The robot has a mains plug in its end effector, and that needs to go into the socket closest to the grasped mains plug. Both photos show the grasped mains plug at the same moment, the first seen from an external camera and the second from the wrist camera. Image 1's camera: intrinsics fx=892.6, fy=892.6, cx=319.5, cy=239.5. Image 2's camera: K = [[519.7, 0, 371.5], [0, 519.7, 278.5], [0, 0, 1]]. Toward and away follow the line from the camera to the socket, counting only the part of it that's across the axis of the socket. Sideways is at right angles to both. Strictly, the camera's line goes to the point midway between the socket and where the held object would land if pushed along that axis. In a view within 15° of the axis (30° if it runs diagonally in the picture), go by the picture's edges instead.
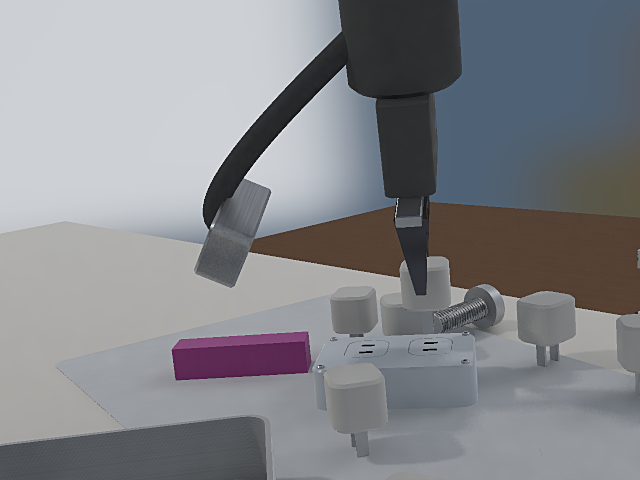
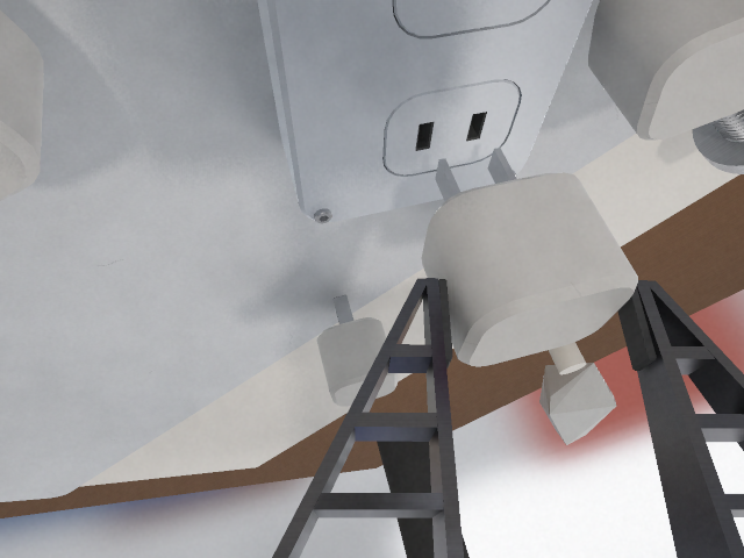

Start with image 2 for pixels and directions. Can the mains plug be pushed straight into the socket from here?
Yes. It's lined up and straight, so slide it straight in.
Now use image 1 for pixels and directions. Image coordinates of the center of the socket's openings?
(430, 346)
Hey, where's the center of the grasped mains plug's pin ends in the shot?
(429, 330)
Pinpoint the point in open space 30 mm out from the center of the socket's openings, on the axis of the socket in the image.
(426, 297)
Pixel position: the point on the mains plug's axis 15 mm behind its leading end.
(427, 306)
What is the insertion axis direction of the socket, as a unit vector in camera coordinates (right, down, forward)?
[0.10, 0.98, 0.19]
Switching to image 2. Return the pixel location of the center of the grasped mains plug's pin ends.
(466, 162)
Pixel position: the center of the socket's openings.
(450, 131)
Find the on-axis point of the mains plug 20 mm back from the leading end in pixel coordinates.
(501, 234)
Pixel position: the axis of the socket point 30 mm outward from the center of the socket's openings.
(501, 236)
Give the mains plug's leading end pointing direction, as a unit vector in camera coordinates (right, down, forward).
[-0.27, -0.84, 0.47]
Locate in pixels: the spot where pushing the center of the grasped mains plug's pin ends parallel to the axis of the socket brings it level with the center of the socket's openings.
(451, 131)
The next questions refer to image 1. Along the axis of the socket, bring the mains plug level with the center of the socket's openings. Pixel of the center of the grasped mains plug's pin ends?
(430, 346)
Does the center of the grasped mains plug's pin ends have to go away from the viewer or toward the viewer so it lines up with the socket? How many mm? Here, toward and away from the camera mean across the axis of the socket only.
Toward, 0.3 mm
